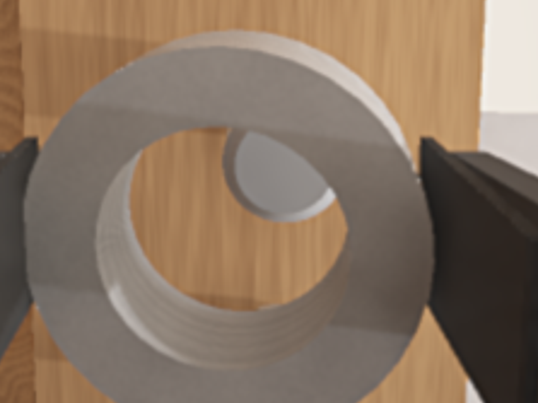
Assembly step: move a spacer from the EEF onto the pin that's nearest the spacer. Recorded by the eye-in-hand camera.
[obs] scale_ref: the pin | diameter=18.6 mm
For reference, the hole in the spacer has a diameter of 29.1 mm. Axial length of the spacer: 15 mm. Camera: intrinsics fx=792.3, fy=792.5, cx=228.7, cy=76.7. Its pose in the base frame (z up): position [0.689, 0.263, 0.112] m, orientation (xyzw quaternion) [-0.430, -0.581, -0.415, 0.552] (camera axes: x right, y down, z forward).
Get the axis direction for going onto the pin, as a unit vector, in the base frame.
[-0.43, 0.90, 0.00]

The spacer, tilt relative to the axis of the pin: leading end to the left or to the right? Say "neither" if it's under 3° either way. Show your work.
Leading end at (236, 207)
10 mm back along its center line: (226, 236)
If it were straight, that would be at (233, 234)
The difference has a component of 7.4 px to the left
At about 8.42 px/mm, that's 7.4 / 8.42 = 0.9 mm
Its rear end leans asin(0.9 / 10) = 5° that way, so its leading end points to the right
Answer: right

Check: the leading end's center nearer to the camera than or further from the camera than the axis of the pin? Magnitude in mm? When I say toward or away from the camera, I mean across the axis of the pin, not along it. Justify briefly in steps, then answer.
Leading end at (236, 207), pin at (284, 166)
Gap along the axis ≈ 12.8 mm
Pushed straight on, it lands at (240, 180)
Its miss has a component of 15.1 px further from the camera
Scale that way ≈ 6.61 px/mm
Offset = 15.1 / 6.61 = 2.3 mm
Answer: 2.3 mm further

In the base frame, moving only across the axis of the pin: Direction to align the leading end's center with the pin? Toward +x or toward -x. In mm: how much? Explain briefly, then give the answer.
Move to the right ≈ 6.5 mm, along [0.01, 0.01, 1.00]
Move further from the camera ≈ -2.3 mm, along [0.90, 0.43, -0.01]
x: 6.5 × 0.01 + -2.3 × 0.9 = -2.0 mm
Answer: 2.0 mm -x

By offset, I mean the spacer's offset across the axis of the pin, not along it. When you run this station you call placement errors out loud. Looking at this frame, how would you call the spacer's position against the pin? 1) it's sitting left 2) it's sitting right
1

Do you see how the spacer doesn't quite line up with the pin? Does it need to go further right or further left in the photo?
It needs to go further right.

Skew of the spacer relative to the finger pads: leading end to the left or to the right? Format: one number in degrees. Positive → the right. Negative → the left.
+8

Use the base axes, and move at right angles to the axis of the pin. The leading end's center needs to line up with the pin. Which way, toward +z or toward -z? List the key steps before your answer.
Move to the right ≈ 6.5 mm, along [0.01, 0.01, 1.00]
Move further from the camera ≈ -2.3 mm, along [0.90, 0.43, -0.01]
z: 6.5 × 1.0 + -2.3 × -0.01 = 6.5 mm
Answer: +z

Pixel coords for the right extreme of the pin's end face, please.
(334, 167)

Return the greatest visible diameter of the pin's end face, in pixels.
100

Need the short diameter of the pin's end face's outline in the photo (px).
96

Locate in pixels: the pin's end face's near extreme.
(285, 117)

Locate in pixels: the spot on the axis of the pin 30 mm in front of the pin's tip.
(290, 239)
